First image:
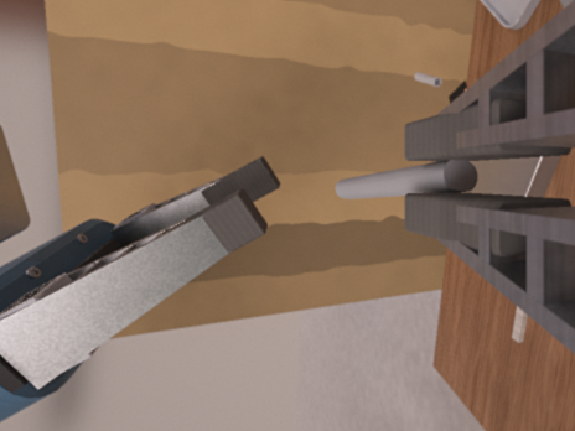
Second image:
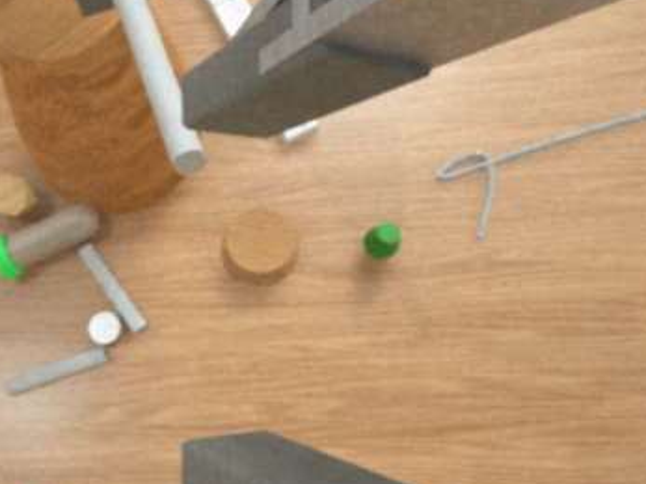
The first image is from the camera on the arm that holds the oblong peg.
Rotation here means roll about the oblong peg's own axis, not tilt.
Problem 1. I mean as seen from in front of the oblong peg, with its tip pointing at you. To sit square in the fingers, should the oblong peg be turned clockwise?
Yes
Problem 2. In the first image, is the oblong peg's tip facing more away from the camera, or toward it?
Away
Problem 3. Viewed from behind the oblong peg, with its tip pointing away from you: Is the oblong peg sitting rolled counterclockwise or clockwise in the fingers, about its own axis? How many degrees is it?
Clockwise, 7°
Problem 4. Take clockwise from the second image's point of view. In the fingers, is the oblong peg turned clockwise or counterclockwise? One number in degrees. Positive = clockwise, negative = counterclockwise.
-7
